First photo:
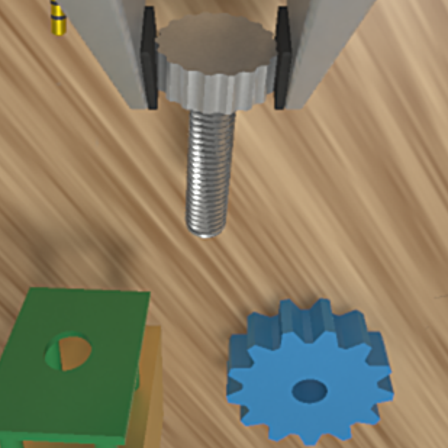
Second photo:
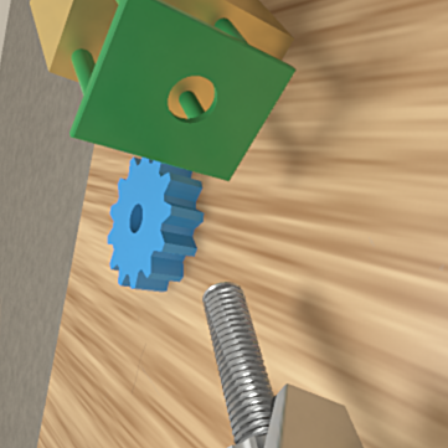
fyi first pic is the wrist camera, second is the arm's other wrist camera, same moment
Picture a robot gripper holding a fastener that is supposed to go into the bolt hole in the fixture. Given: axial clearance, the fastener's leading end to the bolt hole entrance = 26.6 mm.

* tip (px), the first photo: [205, 222]
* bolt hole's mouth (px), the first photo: [67, 349]
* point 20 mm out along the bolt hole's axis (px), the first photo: [60, 285]
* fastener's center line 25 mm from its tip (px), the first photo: [210, 141]
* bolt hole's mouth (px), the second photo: [193, 100]
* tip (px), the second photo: [222, 295]
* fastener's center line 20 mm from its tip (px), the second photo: [241, 365]
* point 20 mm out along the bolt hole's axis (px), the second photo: [223, 153]
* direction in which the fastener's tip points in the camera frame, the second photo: [-0.26, -0.72, 0.64]
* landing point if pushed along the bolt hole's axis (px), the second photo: [189, 221]
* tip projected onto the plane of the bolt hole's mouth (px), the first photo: [204, 306]
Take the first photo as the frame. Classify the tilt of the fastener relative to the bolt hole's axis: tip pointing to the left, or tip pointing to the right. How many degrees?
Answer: 1° left
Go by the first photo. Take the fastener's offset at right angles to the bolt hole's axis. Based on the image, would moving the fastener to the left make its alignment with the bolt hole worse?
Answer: No
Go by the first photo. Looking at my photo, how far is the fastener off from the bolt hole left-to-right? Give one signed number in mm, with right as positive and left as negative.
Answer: +33.5 mm
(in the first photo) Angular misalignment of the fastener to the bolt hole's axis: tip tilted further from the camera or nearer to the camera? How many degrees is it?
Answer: 8° further
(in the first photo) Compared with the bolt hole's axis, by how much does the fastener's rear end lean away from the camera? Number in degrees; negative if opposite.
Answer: -8
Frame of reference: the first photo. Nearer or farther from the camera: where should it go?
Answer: nearer
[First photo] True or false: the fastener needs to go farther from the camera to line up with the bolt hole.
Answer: False
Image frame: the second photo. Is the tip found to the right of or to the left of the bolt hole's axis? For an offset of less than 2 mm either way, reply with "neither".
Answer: left
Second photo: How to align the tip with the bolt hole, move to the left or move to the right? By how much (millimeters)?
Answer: 13.5 mm right
